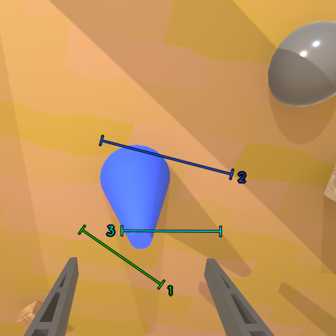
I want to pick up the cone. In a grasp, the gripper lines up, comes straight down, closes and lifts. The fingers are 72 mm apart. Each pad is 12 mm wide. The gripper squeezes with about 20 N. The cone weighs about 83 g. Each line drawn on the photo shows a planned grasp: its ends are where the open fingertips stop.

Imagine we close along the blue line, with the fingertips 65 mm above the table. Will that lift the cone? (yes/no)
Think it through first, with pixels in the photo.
Open fingertips: [101, 140] and [231, 174]
Way in: clear.
Between the pads: nothing. They close 26 mm to the side of it.
Answer: no
